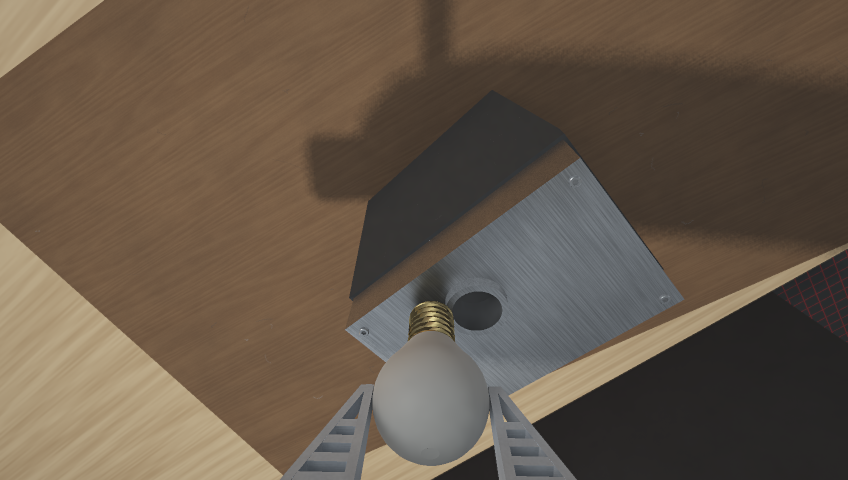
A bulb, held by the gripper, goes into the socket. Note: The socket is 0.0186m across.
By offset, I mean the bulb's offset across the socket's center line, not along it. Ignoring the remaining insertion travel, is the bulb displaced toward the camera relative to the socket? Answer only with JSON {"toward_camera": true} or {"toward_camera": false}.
{"toward_camera": false}
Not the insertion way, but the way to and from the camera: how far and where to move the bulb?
2 mm closer to the camera
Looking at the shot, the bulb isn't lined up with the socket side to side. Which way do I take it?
Right
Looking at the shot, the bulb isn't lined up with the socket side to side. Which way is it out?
Left
